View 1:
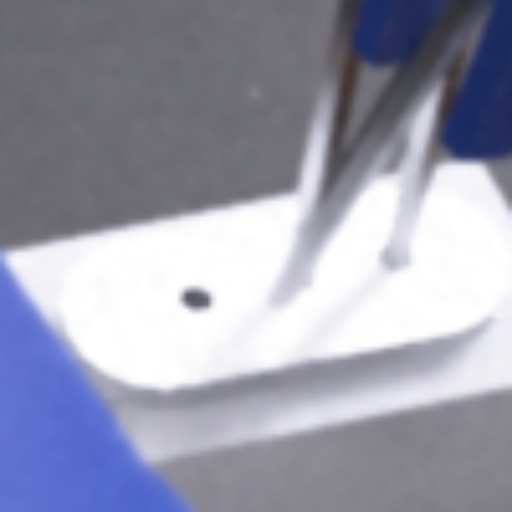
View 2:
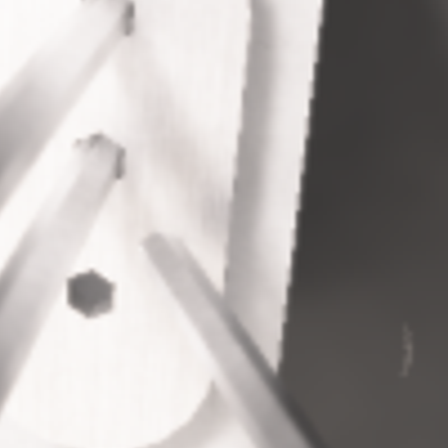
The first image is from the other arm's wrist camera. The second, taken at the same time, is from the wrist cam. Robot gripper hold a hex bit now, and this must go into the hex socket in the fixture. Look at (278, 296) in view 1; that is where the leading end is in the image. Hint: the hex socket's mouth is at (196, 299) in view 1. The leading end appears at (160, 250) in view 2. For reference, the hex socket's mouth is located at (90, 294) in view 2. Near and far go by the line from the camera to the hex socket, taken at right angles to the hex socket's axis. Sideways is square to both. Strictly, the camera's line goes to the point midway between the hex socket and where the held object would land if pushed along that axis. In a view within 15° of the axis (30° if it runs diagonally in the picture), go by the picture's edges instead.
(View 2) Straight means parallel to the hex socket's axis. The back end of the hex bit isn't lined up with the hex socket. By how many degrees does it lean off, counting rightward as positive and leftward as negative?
+18°
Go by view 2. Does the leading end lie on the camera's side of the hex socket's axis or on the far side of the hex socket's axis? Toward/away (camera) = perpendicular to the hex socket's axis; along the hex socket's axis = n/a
Camera's side
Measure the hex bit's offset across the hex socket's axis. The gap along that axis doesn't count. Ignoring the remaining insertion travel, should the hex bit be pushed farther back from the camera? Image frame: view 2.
Yes.
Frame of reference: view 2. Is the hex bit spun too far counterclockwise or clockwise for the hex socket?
Counterclockwise
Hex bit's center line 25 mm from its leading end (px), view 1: (335, 207)
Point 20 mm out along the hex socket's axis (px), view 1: (218, 179)
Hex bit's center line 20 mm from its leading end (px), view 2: (222, 343)
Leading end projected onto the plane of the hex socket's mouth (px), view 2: (166, 232)
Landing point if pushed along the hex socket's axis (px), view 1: (272, 328)
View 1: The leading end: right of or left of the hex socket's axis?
Right
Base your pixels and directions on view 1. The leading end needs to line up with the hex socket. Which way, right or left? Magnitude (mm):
9 mm left
